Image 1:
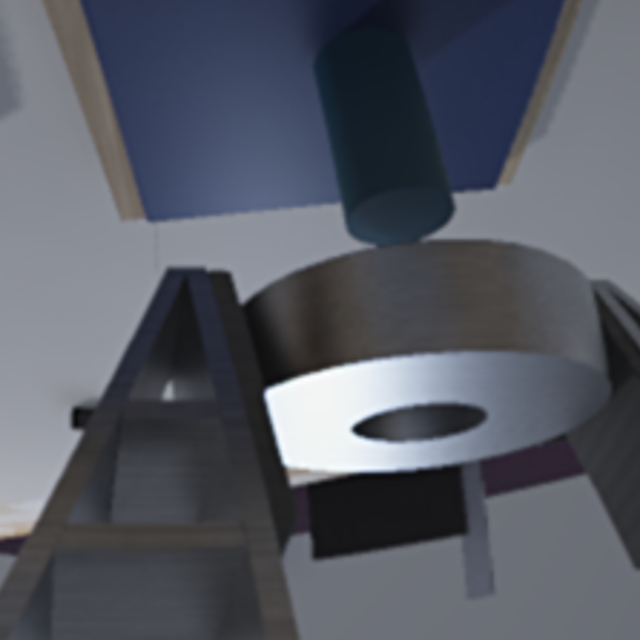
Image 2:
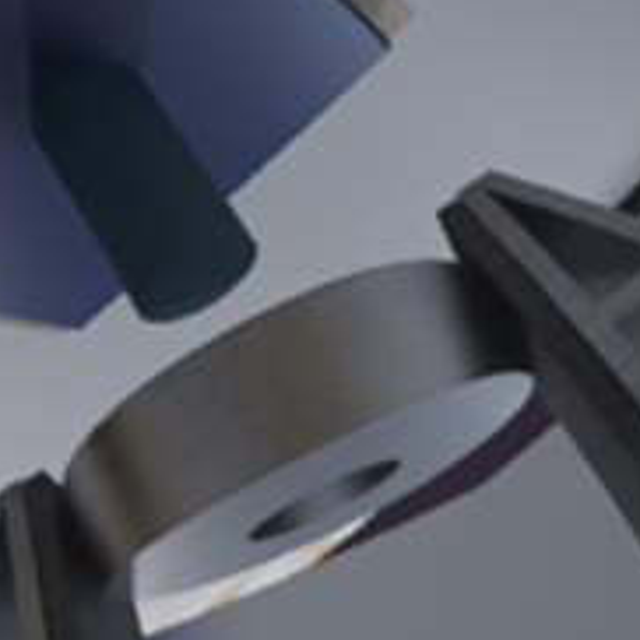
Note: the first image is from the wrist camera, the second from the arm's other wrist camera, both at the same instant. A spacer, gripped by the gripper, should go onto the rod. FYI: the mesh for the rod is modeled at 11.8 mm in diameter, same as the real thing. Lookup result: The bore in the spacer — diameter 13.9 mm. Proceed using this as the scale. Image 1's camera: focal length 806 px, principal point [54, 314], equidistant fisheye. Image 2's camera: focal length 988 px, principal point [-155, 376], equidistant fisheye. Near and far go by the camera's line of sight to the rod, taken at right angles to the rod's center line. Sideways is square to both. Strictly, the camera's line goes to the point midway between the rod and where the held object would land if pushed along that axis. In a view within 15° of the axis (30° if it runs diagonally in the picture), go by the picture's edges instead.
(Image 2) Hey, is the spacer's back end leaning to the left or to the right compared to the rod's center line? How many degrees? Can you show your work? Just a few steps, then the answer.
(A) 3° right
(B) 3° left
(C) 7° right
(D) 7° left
Leading end at [275, 396]
10 mm back along its center line: [326, 505]
If it were straight, that would be at [332, 501]
The difference has a component of 7.1 px to the left
At about 12.52 px/mm, that's 7.1 / 12.52 = 0.6 mm
Its back end leans asin(0.6 / 10) = 3° that way, so its leading end points to the right
Answer: B

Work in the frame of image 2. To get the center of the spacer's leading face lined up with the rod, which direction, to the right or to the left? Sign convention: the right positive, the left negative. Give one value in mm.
-0.7

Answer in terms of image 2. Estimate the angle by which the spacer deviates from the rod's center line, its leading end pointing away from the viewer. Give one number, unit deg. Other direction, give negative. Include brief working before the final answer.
If it were straight, the spacer would be seen about 73° from end-on
It's seen about 74° from end-on
Its back end leans 74 - 73 = 1° away from the viewer, so its leading end points toward the viewer
Answer: -1
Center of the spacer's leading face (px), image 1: [409, 330]
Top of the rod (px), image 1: [401, 218]
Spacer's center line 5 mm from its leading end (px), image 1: [414, 378]
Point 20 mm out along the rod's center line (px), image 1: [435, 408]
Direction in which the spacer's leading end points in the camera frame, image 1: [0.06, -0.91, 0.40]
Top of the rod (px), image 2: [198, 281]
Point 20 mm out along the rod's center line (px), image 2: [316, 490]
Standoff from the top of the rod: 10.8 mm
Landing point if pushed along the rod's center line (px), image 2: [214, 291]
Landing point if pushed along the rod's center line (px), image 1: [391, 235]
